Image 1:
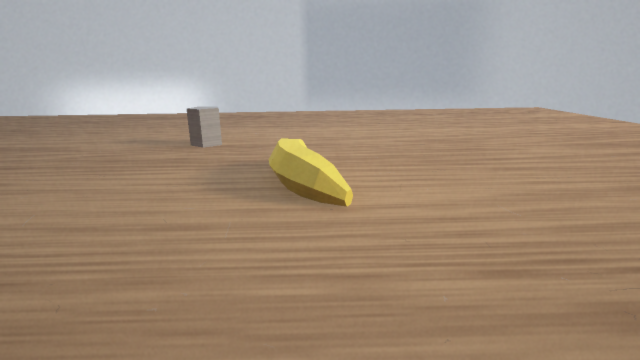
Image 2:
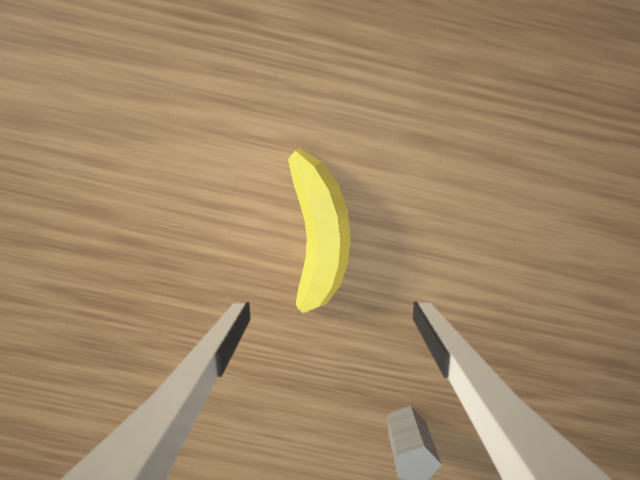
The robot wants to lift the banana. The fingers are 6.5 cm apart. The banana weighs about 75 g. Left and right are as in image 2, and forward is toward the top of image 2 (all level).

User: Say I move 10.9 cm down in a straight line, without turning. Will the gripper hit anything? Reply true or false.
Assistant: false
